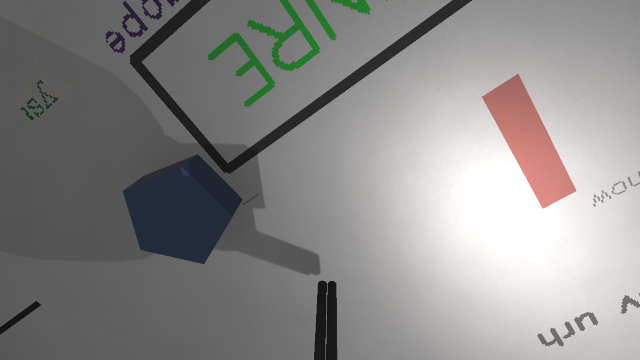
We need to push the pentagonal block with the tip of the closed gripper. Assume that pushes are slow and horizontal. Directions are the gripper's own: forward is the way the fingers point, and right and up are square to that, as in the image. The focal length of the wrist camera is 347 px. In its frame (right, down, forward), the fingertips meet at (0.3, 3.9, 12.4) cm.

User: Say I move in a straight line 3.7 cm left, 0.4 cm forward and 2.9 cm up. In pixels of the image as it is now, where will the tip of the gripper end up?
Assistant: (216, 212)

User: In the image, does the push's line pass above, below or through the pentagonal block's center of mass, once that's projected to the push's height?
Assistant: Above it

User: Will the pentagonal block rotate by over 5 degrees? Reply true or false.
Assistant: true
